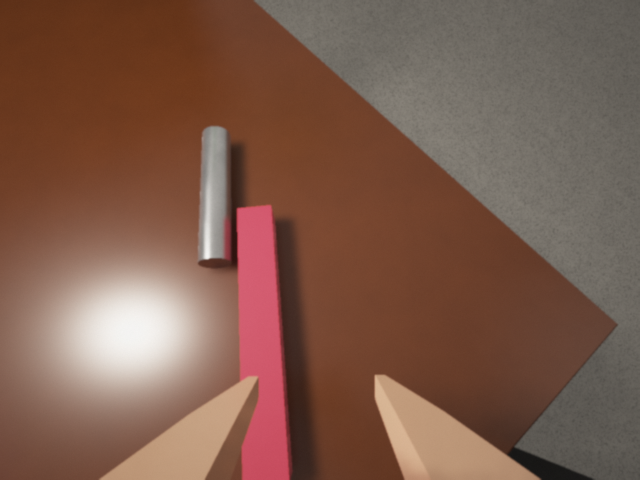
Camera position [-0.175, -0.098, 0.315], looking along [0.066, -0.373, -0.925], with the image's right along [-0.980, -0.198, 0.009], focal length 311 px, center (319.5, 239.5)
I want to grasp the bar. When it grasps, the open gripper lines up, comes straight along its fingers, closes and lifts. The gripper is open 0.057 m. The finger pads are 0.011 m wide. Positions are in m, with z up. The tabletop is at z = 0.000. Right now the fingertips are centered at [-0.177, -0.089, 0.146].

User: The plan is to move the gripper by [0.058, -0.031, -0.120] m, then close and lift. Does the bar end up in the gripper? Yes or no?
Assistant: Yes

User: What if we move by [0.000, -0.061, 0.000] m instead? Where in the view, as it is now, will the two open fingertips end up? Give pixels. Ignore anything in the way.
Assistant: [288, 270] and [389, 269]

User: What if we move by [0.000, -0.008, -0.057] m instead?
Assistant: [276, 370] and [361, 369]

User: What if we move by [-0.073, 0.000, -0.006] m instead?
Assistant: [405, 419] and [519, 417]
